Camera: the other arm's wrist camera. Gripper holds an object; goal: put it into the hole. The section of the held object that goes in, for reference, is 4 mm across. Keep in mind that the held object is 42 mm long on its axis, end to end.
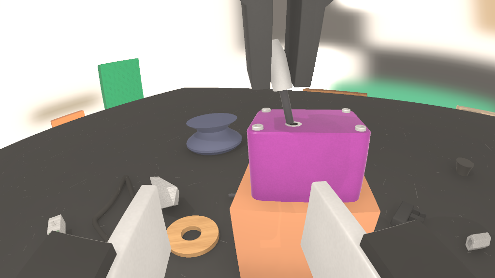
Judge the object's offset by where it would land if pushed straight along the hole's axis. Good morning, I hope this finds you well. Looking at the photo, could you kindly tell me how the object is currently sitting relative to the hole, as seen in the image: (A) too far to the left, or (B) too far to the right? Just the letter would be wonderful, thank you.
A
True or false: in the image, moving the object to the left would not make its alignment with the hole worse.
False
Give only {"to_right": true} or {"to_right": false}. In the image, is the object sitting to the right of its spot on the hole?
{"to_right": false}
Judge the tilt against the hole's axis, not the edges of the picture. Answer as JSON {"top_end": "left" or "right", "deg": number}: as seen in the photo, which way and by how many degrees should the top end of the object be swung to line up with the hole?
{"top_end": "right", "deg": 11}
